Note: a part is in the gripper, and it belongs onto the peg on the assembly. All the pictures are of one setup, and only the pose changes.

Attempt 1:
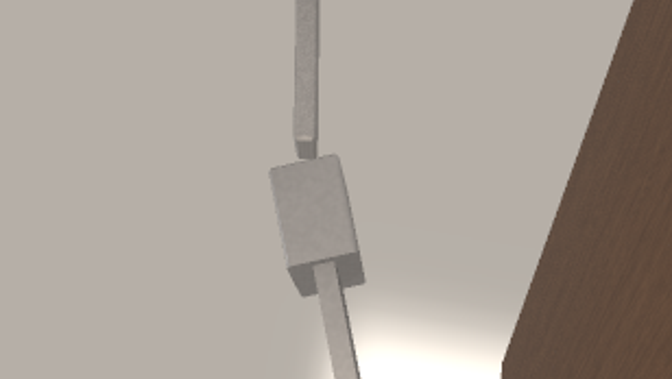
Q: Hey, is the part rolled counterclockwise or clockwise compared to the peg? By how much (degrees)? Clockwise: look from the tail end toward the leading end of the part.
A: Counterclockwise, 4 degrees

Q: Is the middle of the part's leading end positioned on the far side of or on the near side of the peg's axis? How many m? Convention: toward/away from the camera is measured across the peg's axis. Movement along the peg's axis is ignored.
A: Far side, 0.001 m

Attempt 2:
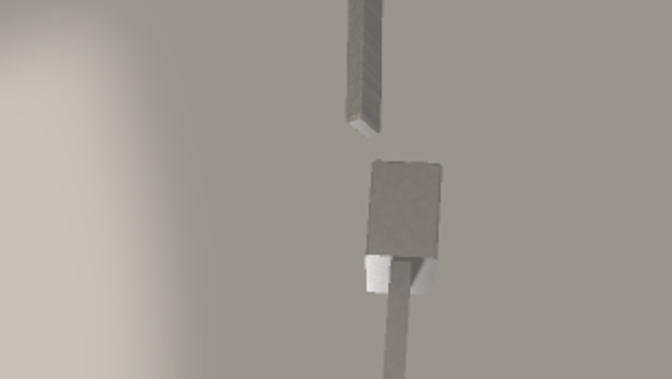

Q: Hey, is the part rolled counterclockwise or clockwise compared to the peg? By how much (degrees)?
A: Clockwise, 32 degrees

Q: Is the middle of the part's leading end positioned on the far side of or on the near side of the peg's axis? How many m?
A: Near side, 0.002 m

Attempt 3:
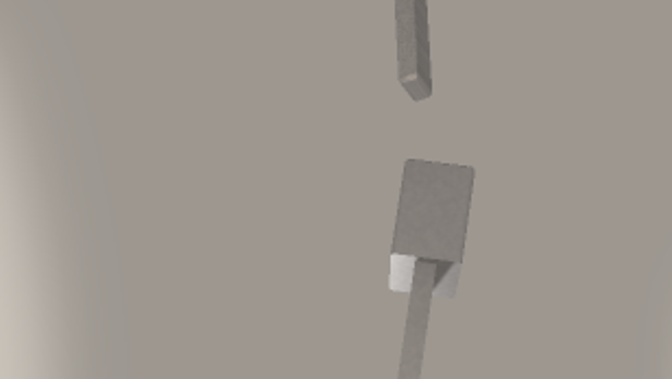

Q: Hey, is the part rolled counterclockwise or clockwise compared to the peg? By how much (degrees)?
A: Clockwise, 26 degrees

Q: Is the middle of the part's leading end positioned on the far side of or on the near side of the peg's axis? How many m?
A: Far side, 0.005 m

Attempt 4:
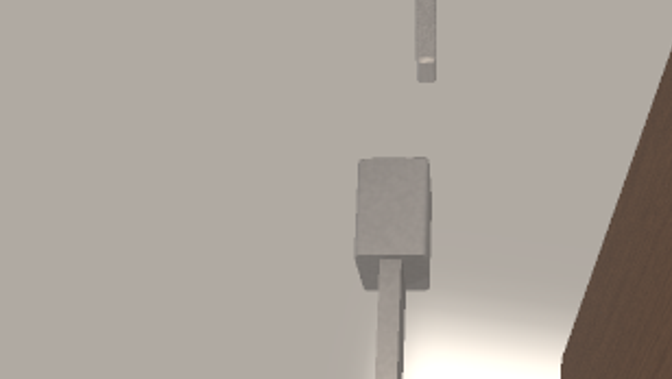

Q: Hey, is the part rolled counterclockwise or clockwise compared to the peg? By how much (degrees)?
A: Counterclockwise, 1 degree

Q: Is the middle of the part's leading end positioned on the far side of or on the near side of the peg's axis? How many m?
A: Near side, 0.002 m

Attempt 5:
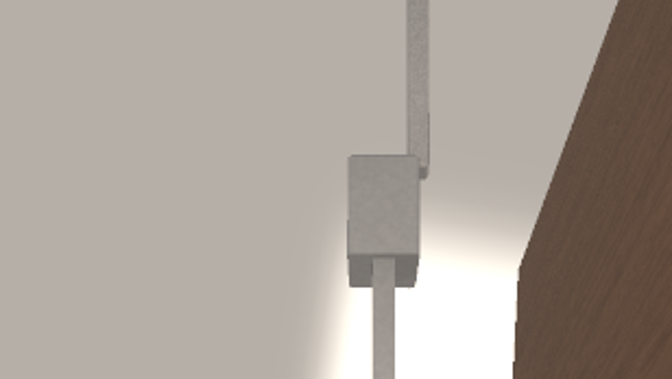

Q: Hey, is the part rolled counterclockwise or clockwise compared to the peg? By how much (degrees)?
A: Clockwise, 2 degrees

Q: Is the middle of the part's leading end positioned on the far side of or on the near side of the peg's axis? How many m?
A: Near side, 0.001 m

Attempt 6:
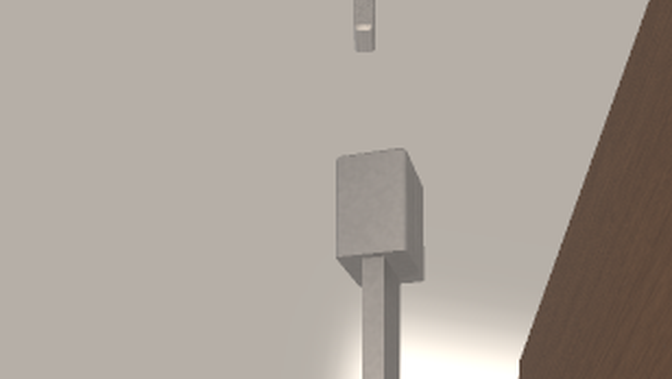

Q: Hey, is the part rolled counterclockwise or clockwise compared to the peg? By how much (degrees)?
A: Counterclockwise, 13 degrees

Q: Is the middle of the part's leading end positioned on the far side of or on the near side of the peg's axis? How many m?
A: 0.000 m

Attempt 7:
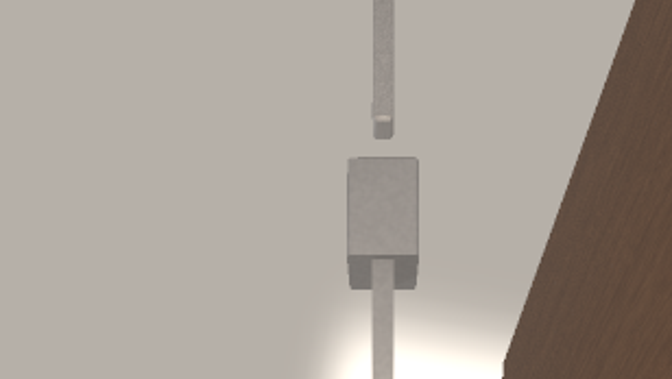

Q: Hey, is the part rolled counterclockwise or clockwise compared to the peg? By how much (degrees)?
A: 0 degrees

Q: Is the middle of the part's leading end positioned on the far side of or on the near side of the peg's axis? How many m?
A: 0.000 m

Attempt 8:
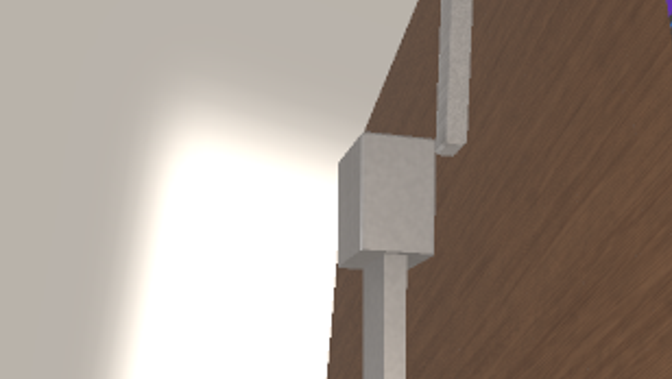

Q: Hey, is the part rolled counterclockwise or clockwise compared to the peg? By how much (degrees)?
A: Clockwise, 5 degrees

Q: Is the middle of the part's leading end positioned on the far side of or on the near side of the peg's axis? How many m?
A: Near side, 0.004 m
